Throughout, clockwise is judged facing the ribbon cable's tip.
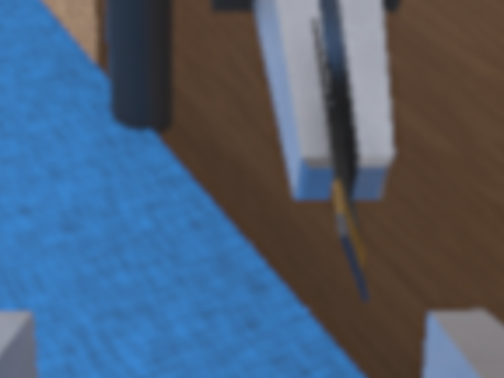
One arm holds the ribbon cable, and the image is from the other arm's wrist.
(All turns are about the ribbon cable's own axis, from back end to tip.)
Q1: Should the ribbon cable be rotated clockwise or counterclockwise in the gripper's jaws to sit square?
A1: clockwise
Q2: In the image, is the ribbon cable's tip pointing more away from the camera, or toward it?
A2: toward
